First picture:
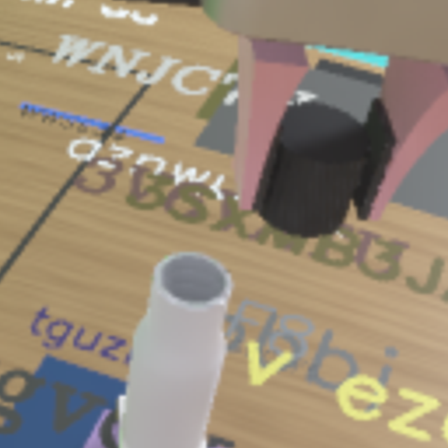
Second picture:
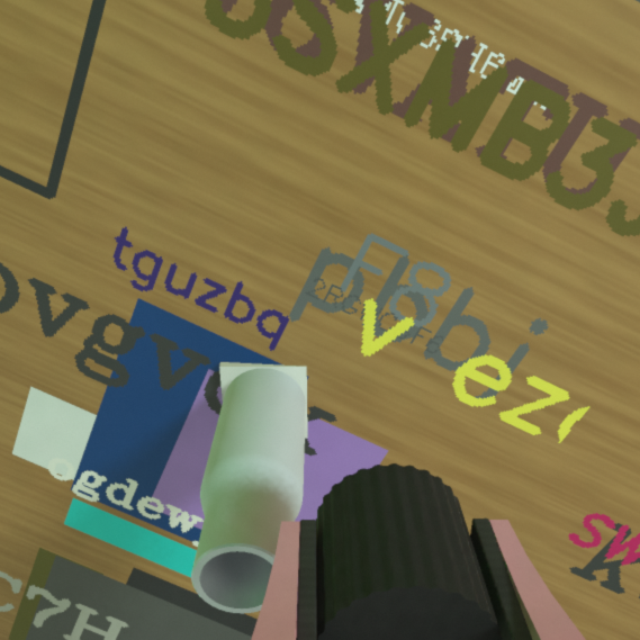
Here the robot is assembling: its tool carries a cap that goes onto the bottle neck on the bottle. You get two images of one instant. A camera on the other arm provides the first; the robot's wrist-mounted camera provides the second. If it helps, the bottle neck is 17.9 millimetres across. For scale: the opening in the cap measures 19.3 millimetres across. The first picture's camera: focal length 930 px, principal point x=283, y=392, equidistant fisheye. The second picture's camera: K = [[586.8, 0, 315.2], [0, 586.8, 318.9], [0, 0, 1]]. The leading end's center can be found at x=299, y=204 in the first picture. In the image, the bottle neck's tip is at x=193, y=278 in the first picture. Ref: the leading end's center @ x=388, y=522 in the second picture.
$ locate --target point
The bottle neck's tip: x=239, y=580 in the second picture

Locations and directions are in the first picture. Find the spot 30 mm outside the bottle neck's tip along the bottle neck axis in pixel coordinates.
x=214, y=175
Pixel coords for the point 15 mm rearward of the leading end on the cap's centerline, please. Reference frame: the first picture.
x=313, y=156
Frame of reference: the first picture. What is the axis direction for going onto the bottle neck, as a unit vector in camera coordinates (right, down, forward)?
[-0.21, 0.60, 0.77]
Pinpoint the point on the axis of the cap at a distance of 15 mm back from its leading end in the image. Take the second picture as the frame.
x=400, y=602
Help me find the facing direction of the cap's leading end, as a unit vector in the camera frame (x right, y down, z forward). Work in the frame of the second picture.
[0.00, -0.42, 0.91]
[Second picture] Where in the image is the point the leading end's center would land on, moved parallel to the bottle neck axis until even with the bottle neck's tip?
x=384, y=493
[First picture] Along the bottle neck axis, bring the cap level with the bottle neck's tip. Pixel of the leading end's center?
x=292, y=225
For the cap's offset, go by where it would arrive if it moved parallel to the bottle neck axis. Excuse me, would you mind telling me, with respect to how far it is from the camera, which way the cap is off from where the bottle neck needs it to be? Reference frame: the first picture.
Too far from the camera
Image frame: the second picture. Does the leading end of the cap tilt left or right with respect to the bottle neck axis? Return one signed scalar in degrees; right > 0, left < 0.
0.0
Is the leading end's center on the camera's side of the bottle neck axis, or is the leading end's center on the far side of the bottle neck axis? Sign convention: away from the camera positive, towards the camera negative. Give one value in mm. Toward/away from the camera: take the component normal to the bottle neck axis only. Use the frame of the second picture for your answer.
-21
